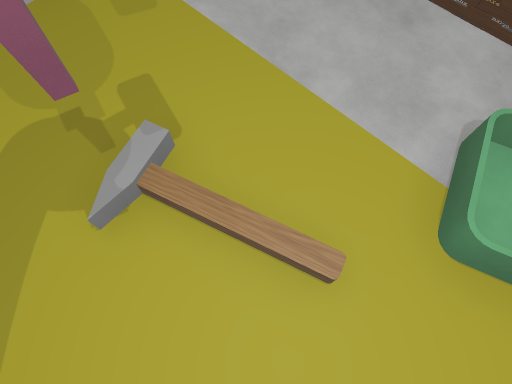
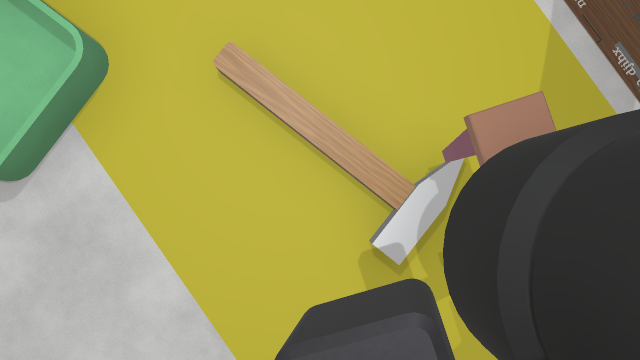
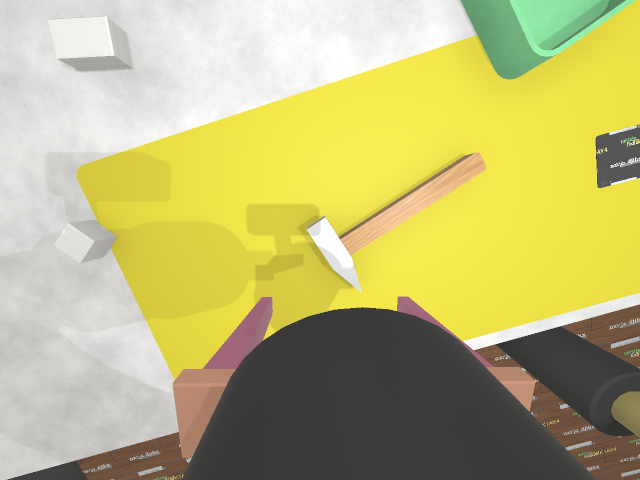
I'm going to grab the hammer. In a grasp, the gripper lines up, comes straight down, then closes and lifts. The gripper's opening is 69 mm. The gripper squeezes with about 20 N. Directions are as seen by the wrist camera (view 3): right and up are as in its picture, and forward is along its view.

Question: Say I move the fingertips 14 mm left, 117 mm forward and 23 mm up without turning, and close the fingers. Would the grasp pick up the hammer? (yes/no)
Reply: no

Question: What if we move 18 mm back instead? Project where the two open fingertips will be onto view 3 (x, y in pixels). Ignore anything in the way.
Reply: [264, 315] and [410, 314]

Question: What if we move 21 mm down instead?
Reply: [272, 342] and [397, 341]
